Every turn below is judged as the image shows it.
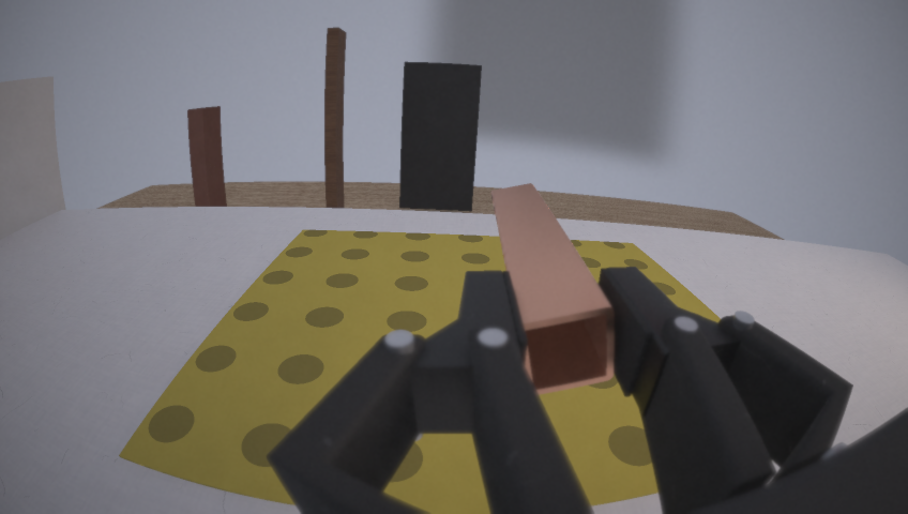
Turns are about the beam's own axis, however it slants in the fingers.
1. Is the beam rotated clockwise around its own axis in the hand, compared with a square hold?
No
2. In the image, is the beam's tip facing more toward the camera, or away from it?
Away
